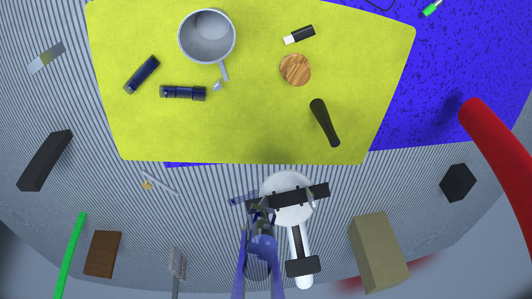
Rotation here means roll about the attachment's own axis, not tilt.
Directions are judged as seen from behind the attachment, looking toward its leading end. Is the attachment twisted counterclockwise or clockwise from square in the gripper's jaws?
Clockwise
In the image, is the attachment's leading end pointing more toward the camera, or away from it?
Away
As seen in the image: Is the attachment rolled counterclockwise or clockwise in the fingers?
Clockwise
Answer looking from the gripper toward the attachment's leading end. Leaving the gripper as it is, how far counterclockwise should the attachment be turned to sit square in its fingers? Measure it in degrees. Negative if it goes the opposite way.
15
